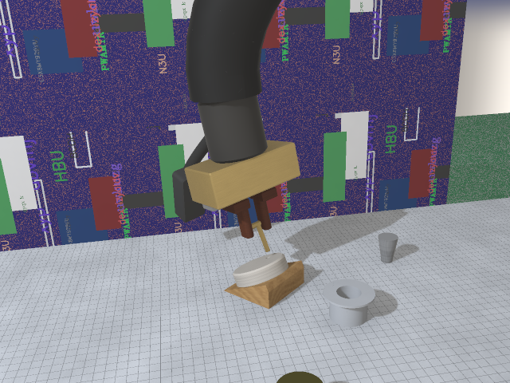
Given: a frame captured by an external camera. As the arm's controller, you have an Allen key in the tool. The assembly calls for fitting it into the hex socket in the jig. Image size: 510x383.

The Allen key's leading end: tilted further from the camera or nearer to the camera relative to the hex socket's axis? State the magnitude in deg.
Can't tell exactly from this view: somewhere between 18° nearer and 19° further. A closer look or another angle would help.
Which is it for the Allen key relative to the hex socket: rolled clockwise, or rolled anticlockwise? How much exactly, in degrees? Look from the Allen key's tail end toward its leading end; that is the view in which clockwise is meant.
Unclear from this view: somewhere between 26° clockwise and 58° anticlockwise. A closer look or another angle would help.
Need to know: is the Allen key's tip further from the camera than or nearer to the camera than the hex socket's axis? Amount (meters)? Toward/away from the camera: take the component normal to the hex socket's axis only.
Unclear from this view: somewhere between 0.0070 m nearer and 0.0170 m further. A closer look or another angle would help.
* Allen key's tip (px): [268, 251]
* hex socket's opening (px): [268, 257]
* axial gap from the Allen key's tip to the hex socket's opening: 0.0067 m
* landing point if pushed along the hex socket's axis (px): [270, 256]
